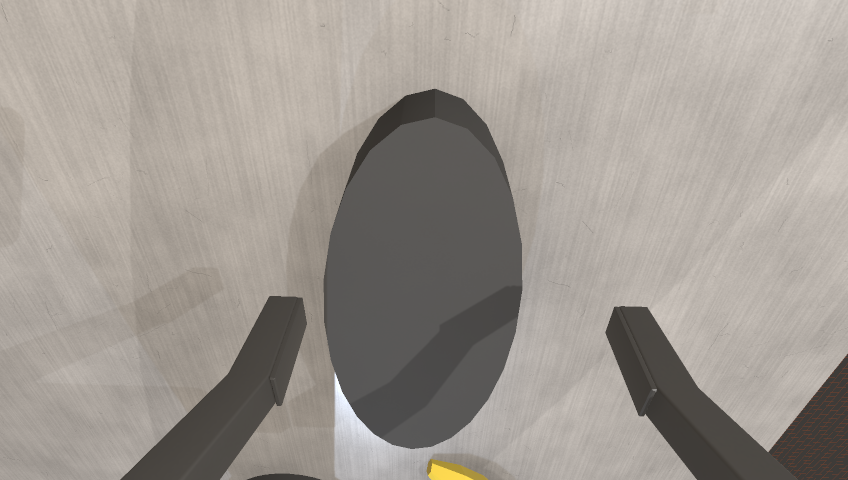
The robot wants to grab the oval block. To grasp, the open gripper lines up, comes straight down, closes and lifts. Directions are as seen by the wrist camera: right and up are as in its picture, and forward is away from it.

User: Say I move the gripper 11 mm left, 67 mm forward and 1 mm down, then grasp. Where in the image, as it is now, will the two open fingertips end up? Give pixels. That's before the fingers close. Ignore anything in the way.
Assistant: (319, 290) and (524, 296)

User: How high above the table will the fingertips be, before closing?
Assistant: 7 mm

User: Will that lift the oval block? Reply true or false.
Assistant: true

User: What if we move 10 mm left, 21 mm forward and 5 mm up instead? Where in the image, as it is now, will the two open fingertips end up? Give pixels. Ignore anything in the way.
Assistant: (291, 285) and (555, 293)

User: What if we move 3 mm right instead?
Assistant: (316, 310) and (620, 319)

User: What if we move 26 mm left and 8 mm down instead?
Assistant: (218, 339) and (522, 348)

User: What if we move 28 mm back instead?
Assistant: (276, 328) and (658, 339)
